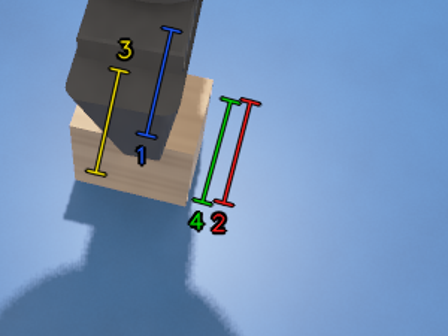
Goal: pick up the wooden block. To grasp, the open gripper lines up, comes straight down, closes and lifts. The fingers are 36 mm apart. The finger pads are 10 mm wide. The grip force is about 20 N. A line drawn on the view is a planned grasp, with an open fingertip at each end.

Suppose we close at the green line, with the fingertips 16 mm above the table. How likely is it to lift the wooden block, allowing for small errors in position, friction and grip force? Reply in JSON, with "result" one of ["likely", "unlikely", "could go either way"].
{"result": "unlikely"}
